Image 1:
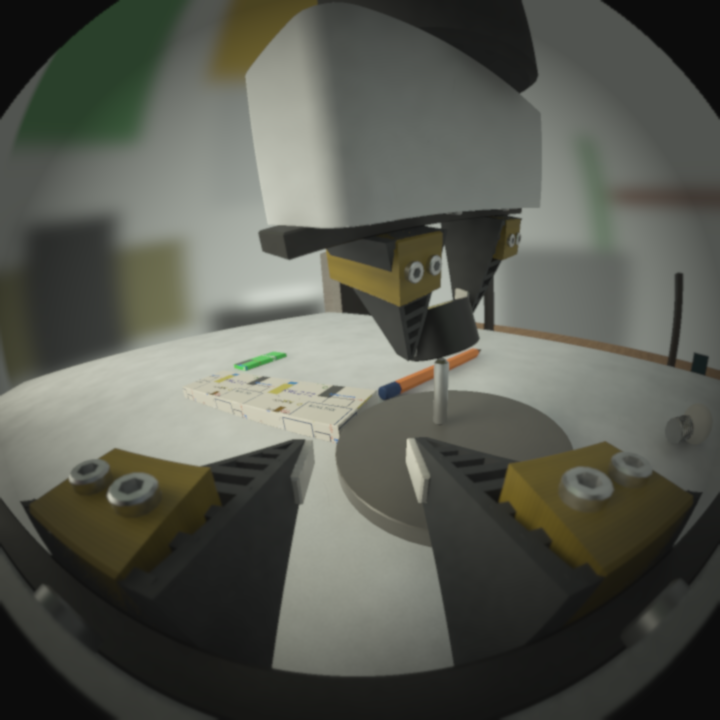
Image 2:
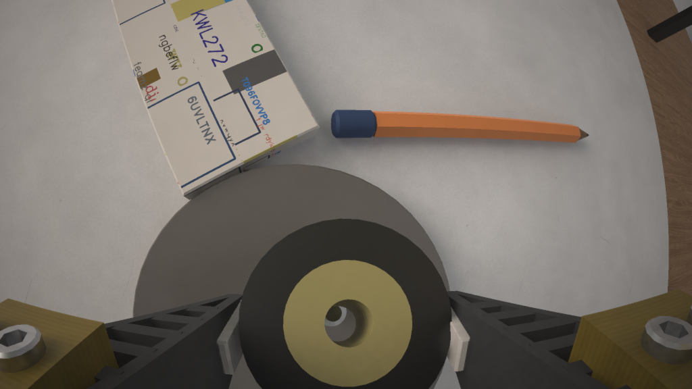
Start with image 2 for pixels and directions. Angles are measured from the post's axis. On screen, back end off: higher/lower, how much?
Higher, 14°
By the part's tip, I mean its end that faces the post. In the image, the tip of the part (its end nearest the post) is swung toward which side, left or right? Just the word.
right
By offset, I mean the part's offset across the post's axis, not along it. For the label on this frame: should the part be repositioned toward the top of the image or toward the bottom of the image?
Top
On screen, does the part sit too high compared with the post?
No
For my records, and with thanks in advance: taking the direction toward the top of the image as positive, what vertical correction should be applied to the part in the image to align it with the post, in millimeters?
+1.3 mm
